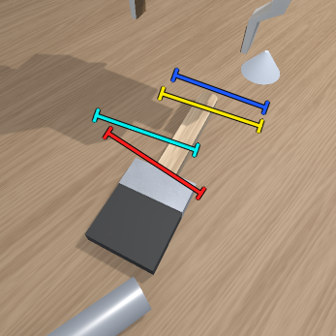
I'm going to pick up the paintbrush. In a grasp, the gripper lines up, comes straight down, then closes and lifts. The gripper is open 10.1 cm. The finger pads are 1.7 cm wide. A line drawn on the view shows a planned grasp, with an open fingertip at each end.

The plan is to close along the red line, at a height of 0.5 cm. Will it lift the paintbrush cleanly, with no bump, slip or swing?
Yes.
